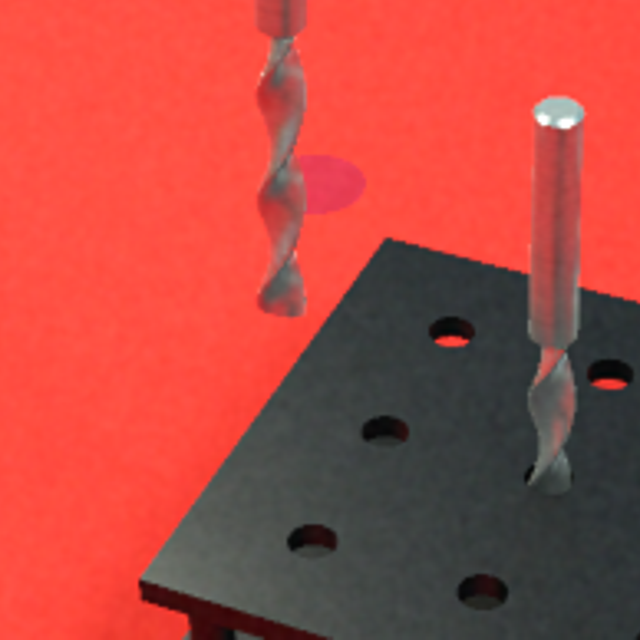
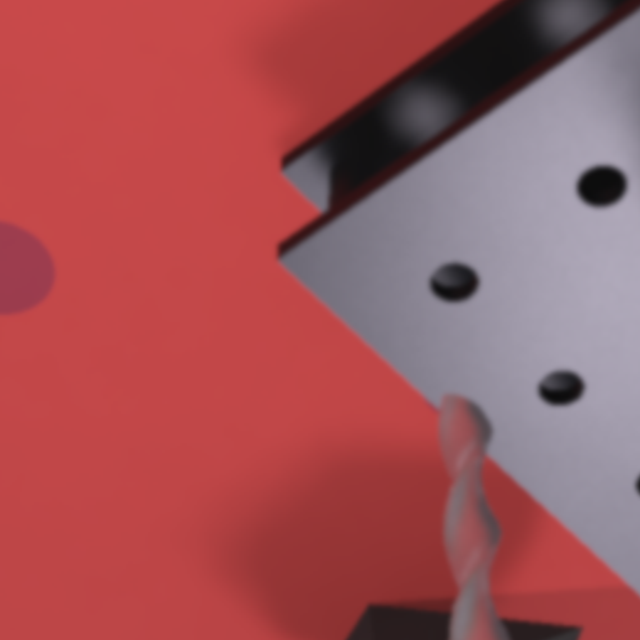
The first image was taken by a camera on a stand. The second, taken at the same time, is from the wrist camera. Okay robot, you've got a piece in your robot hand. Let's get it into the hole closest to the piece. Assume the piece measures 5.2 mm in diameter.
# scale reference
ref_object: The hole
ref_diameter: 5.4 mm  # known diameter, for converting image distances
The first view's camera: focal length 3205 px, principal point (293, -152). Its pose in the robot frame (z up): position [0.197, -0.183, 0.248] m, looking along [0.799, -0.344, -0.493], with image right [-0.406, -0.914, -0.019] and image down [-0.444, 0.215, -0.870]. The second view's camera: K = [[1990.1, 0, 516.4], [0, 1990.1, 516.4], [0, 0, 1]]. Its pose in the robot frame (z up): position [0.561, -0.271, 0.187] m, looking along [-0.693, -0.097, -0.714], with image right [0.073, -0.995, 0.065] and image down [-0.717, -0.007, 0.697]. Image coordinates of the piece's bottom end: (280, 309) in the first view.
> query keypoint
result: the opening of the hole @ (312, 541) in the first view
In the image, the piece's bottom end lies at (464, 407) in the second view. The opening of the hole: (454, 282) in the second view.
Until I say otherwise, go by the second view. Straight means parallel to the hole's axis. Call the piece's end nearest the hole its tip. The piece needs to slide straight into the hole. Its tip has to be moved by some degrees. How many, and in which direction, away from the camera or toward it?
2 degrees, away from the camera.

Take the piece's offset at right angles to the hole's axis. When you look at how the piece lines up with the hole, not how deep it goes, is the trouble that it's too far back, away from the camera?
No
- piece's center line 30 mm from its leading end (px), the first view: (280, 70)
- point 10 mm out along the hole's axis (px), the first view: (311, 467)
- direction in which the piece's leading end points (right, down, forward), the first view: [0.00, 0.85, 0.53]
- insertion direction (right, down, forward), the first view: [0.02, 0.87, 0.49]
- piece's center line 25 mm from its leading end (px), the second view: (477, 609)
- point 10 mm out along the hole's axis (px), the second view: (458, 342)
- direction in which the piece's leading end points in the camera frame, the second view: [-0.07, -0.73, 0.68]
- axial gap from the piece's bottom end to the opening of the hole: 27 mm
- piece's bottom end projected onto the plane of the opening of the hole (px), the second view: (452, 239)
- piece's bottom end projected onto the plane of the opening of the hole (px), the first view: (286, 509)

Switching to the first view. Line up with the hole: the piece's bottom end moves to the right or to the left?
right

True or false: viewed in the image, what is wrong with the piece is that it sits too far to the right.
False
